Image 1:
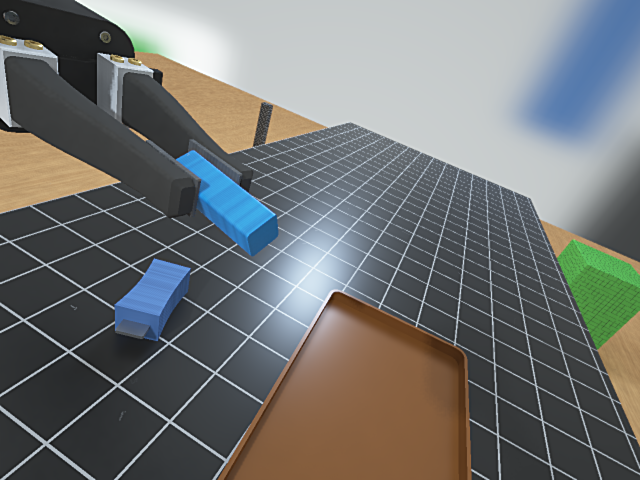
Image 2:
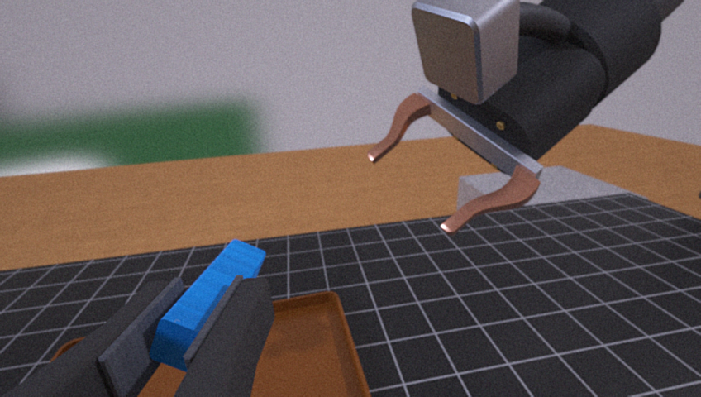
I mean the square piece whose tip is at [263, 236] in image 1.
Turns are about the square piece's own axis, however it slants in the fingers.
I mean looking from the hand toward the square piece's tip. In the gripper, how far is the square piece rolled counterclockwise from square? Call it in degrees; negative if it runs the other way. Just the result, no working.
-28

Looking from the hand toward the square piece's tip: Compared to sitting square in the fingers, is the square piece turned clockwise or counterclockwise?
Clockwise

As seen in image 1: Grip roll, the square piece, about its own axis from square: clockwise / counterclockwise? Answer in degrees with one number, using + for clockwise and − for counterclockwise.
-28

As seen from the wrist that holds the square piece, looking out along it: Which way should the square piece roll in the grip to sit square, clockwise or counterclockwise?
Counterclockwise

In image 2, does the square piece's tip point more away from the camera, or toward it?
Away
